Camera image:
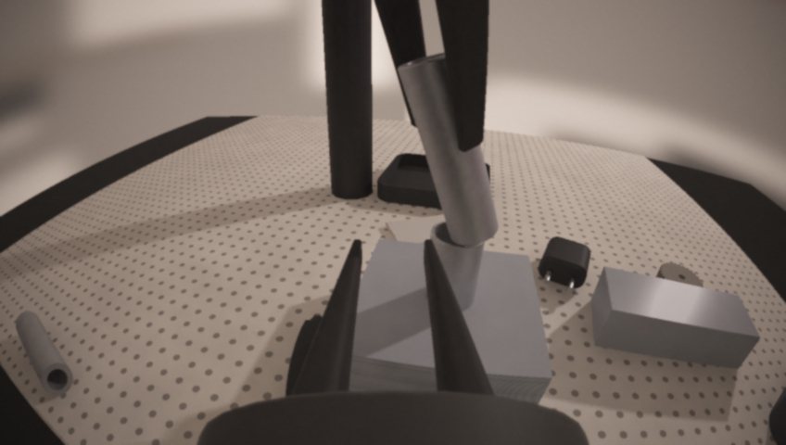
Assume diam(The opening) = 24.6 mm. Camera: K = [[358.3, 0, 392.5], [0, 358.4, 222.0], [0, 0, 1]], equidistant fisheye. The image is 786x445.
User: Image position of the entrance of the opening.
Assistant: (458, 232)
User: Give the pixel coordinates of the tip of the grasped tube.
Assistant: (474, 230)
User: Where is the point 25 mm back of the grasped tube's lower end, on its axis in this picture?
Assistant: (462, 184)
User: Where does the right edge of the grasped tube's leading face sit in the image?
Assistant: (498, 226)
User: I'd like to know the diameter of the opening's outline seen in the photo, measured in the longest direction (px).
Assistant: 48
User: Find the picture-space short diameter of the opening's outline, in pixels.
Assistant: 24
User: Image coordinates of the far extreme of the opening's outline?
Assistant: (460, 221)
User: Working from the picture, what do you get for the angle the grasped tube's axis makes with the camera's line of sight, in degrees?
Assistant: 57.0
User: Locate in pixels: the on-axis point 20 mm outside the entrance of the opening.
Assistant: (462, 196)
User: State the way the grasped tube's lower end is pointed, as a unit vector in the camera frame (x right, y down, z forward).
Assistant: [0.32, 0.82, 0.47]
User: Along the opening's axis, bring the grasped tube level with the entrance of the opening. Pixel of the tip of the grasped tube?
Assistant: (472, 239)
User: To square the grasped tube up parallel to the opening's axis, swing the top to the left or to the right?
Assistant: Right
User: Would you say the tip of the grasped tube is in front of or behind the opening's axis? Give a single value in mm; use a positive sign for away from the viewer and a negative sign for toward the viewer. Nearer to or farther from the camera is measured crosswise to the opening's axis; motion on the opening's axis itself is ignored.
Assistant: -5
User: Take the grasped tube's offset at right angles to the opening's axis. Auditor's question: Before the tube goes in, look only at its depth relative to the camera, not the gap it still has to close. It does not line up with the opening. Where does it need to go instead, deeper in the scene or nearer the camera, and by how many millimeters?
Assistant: Deeper in the scene, 5 mm
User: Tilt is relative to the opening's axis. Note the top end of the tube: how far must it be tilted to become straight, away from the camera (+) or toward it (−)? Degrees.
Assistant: 6.0°
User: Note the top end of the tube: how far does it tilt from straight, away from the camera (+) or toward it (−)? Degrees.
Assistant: -6.0°
